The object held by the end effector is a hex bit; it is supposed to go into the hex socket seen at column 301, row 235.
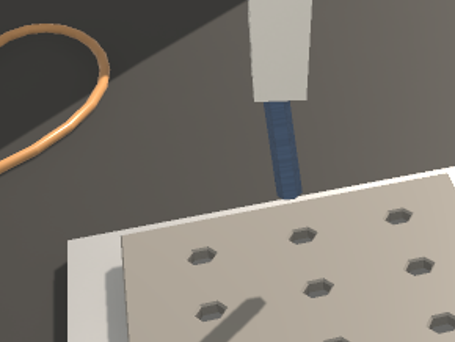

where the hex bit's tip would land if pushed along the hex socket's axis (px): (298, 257)
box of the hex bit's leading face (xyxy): [278, 190, 302, 200]
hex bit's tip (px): (290, 195)
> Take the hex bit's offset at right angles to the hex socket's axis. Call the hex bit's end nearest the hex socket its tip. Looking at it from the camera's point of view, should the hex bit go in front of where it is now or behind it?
behind
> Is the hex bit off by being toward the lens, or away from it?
Toward the lens, 8.5 mm.
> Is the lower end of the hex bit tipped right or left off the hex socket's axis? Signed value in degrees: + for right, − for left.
0
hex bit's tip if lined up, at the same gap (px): (293, 175)
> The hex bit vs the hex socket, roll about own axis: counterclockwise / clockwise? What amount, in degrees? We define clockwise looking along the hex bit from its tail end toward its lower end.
Unclear from this view: probably between 17° clockwise and 12° counterclockwise. I'd look again from closer, or from another side.
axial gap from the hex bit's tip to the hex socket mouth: 16.3 mm
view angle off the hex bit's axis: 65°
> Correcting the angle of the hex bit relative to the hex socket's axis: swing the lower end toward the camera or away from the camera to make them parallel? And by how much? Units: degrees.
away, 6°
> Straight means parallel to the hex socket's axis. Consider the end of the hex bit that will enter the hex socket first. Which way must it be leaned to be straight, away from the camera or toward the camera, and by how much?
Away from the camera, 6°
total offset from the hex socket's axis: 8.6 mm
